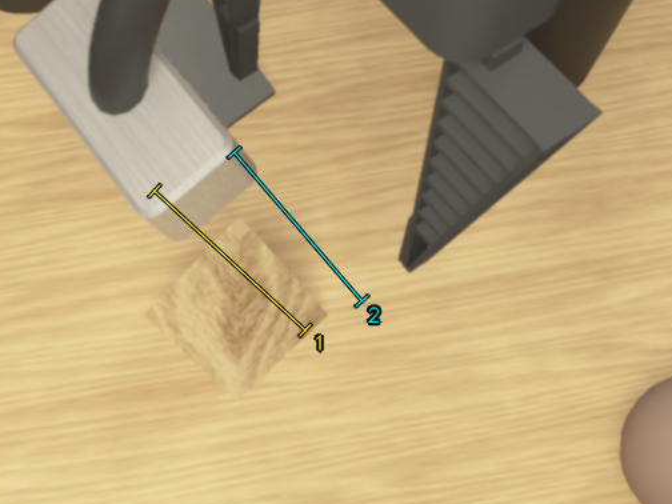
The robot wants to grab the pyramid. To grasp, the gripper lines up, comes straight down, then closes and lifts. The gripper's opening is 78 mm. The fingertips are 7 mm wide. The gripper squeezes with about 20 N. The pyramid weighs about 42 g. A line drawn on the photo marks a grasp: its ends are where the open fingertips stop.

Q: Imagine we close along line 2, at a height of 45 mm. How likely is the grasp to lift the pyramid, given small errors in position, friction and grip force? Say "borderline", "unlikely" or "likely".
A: unlikely
